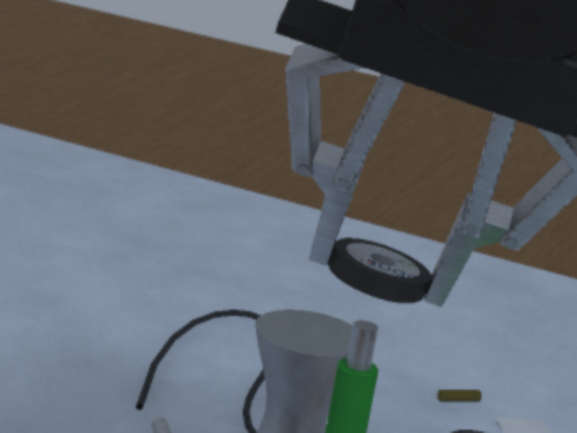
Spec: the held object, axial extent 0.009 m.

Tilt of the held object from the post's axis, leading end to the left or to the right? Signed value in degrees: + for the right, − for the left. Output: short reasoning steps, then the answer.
Leading end at (375, 281)
10 mm back along its center line: (383, 257)
If it were straight, that would be at (379, 257)
The difference has a component of 4.1 px to the right
At about 2.62 px/mm, that's 4.1 / 2.62 = 1.6 mm
Its upper end leans asin(1.6 / 10) = 9° that way, so its leading end points to the left
Answer: -9
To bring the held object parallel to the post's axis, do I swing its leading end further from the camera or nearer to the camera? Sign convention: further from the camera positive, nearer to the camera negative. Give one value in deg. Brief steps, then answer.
If it were straight, the held object would be seen about 70° from end-on
It's seen about 72° from end-on
Its upper end leans 72 - 70 = 2° further from the camera, so its leading end points nearer to the camera
Answer: +2
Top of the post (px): (366, 325)
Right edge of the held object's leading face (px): (423, 298)
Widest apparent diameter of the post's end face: 25 px
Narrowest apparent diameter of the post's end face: 9 px
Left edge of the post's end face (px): (353, 323)
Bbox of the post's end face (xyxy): [353, 320, 378, 330]
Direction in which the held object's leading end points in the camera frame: [-0.30, 0.91, 0.29]
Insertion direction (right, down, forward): [-0.15, 0.94, 0.31]
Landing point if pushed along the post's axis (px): (366, 328)
